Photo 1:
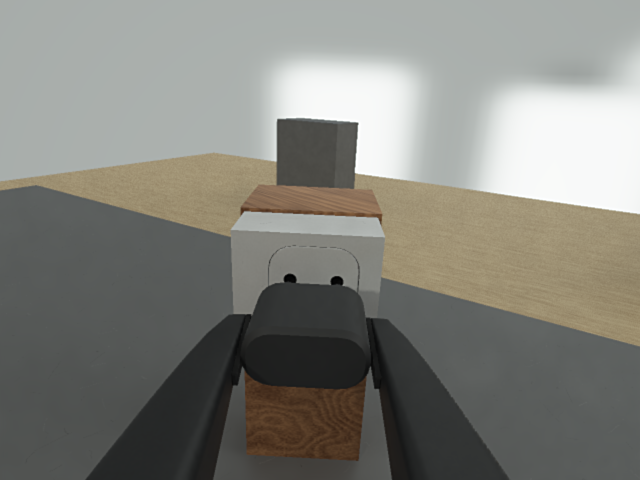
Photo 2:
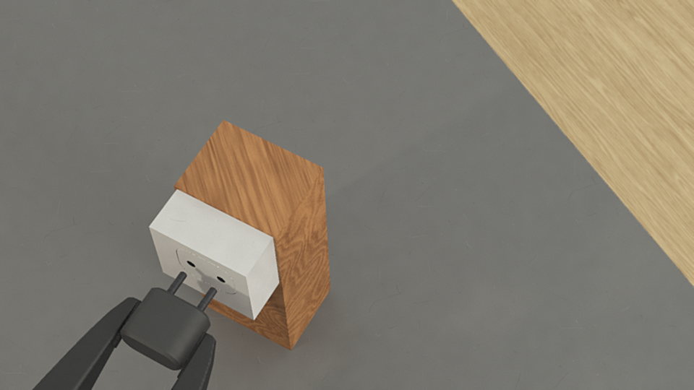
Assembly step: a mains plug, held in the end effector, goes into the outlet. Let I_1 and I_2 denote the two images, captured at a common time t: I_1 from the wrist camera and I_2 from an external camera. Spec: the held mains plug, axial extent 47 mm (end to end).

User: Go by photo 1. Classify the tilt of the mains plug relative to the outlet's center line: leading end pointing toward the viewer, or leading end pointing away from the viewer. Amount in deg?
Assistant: 0 deg
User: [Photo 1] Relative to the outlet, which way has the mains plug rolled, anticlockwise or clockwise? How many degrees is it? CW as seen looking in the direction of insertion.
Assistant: 0 deg
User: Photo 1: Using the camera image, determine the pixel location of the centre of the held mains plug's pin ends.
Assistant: (312, 287)
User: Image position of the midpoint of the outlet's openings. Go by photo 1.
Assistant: (313, 280)
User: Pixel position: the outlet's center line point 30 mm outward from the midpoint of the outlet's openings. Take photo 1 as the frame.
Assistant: (309, 319)
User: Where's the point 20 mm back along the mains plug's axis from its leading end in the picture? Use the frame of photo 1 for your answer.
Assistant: (310, 313)
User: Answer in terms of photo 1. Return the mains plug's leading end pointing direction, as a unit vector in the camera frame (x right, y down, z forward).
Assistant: [0.03, -0.34, 0.94]
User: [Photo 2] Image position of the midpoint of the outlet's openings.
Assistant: (206, 271)
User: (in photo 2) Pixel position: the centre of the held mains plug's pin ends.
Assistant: (199, 281)
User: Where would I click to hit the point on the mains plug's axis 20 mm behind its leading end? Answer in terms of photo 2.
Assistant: (178, 310)
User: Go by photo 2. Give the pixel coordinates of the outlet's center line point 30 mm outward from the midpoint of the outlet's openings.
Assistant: (174, 316)
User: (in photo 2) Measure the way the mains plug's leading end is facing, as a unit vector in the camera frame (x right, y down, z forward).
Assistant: [0.50, -0.75, 0.44]
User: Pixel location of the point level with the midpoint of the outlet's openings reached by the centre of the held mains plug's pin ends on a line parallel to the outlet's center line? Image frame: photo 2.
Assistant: (206, 271)
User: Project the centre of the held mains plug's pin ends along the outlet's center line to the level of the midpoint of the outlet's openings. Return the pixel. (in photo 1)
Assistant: (313, 280)
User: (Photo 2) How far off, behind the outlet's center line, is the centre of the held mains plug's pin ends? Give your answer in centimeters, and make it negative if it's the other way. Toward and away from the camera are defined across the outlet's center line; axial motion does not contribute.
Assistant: -0.03
